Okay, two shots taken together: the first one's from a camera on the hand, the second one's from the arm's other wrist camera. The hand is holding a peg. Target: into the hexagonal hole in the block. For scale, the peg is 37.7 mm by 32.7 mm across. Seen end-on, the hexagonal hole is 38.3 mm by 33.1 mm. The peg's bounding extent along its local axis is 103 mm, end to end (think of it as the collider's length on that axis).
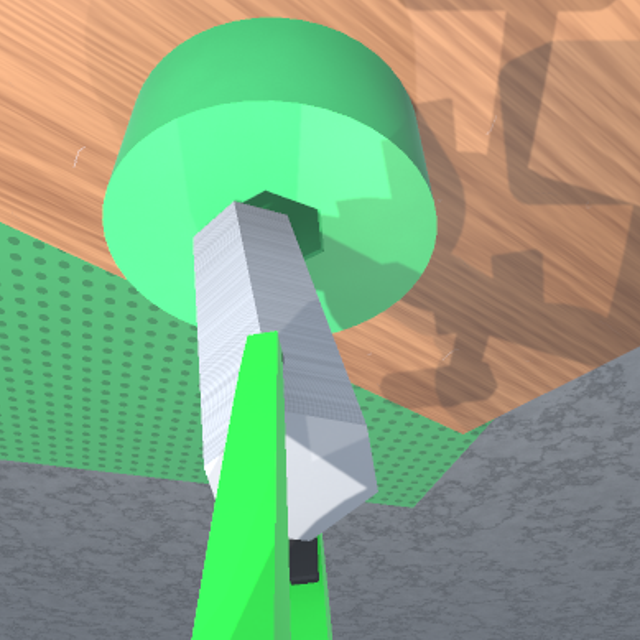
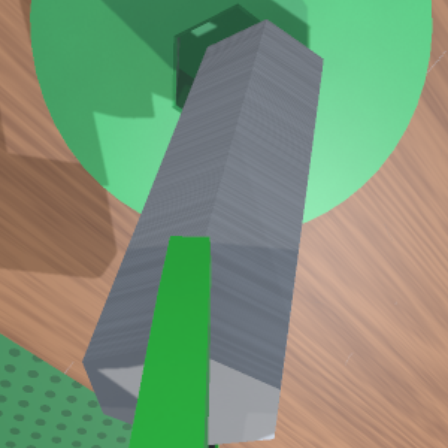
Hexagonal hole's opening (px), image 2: (232, 78)
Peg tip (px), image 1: (246, 250)

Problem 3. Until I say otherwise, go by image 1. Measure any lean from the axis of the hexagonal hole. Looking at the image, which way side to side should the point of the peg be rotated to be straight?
Right

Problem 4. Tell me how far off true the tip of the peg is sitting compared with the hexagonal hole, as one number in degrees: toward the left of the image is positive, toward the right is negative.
8°
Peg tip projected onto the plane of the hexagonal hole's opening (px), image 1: (247, 237)

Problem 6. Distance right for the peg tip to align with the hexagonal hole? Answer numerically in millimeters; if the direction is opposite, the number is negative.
8.6

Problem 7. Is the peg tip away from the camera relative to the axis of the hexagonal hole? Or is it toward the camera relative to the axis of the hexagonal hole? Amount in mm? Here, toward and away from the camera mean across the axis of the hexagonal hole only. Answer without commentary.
Away, 2.3 mm

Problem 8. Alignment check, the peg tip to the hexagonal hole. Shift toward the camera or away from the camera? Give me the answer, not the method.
Toward

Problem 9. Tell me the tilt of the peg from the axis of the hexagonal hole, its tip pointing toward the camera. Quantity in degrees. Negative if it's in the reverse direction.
-20
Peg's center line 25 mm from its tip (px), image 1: (253, 286)
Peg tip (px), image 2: (263, 83)
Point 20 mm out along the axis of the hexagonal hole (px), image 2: (236, 97)
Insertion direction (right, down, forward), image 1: [0.02, -0.71, 0.70]
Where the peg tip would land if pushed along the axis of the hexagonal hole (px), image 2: (261, 78)

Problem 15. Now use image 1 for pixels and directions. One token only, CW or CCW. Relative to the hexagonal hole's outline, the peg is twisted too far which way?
CCW

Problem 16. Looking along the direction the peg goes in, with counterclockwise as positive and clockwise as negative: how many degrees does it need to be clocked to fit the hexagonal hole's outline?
-4°
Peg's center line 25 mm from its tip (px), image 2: (251, 134)
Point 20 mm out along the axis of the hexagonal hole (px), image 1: (269, 276)
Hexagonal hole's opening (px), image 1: (272, 234)

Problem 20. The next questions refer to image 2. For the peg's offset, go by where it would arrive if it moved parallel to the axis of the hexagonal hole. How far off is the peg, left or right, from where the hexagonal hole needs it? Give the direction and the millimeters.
8.9 mm right

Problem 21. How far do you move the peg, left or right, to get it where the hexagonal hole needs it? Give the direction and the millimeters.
8.9 mm left
